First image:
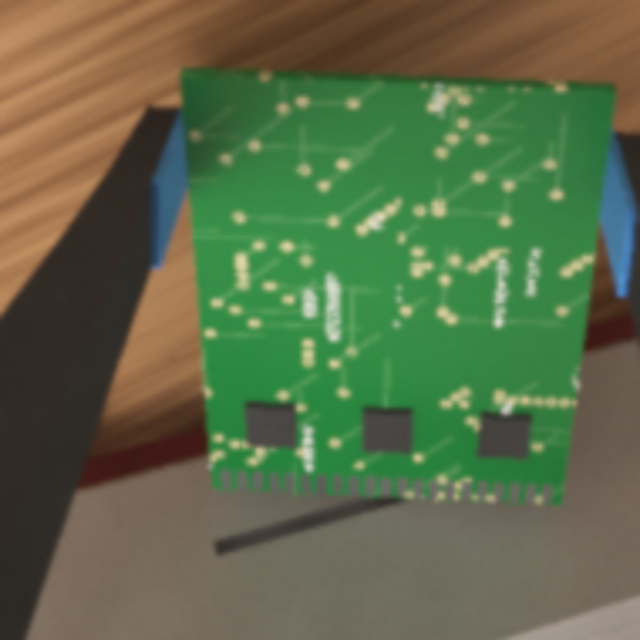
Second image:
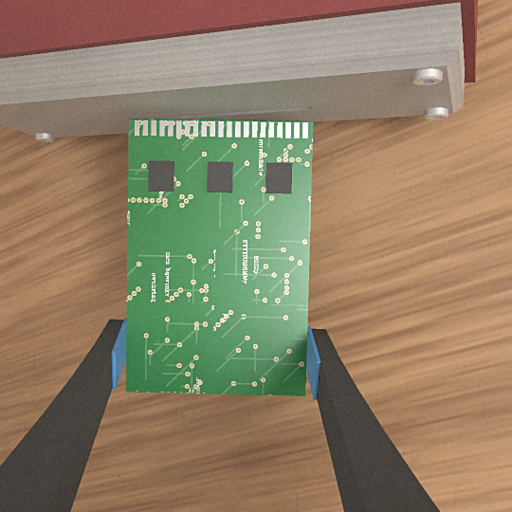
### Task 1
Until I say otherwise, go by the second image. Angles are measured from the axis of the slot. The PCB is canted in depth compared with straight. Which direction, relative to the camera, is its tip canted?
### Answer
Toward the camera
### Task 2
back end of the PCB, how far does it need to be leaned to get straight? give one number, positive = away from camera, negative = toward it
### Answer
-3°
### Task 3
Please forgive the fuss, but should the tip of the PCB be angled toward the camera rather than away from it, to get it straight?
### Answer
No
